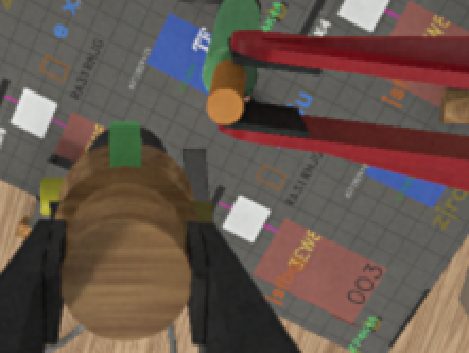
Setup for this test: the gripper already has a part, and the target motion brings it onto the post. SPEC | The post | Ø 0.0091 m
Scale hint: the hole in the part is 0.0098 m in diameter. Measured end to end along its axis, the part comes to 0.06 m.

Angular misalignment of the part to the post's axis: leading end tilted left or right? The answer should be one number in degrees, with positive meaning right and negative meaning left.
-7
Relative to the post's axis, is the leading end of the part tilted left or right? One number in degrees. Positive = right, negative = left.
-7
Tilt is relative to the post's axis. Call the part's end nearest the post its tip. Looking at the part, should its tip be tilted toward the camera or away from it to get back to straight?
toward
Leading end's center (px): [127, 163]
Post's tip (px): [224, 106]
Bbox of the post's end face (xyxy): [206, 88, 243, 124]
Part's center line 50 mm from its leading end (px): [126, 257]
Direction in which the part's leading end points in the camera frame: [-0.04, -0.41, 0.91]
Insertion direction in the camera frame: [0.09, -0.43, 0.90]
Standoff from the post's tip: 46.1 mm
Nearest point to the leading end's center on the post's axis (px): [215, 168]
